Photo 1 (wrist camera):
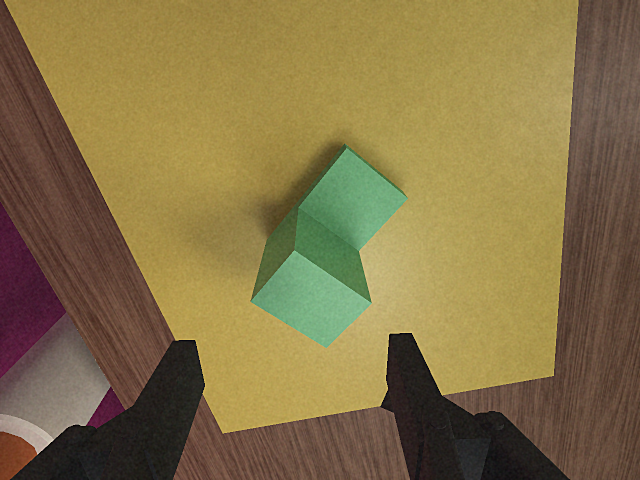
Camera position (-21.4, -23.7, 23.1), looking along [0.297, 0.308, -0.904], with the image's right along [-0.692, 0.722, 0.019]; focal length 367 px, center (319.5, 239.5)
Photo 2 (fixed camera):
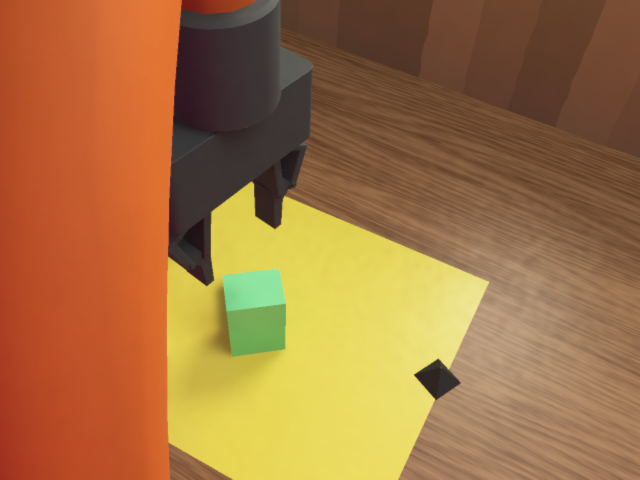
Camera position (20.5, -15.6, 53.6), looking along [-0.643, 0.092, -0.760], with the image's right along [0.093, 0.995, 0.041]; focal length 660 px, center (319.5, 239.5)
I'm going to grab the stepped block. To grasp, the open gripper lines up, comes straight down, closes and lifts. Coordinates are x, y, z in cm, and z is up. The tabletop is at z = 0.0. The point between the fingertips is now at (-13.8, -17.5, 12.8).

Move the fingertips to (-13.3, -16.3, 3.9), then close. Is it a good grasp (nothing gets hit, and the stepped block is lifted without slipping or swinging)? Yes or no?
Yes

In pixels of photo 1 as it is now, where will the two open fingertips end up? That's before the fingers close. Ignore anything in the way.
(252, 269) and (367, 266)

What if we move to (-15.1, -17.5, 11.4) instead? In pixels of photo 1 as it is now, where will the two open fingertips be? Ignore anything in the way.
(230, 319) and (406, 313)

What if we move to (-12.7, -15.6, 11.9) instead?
(227, 385) and (393, 380)

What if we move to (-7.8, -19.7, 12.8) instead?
(64, 418) and (237, 413)

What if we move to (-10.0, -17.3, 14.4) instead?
(130, 457) and (321, 450)

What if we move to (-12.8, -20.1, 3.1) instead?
(198, 230) and (315, 226)

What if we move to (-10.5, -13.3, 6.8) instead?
(254, 357) and (373, 353)

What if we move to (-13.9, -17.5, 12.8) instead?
(203, 361) and (390, 355)
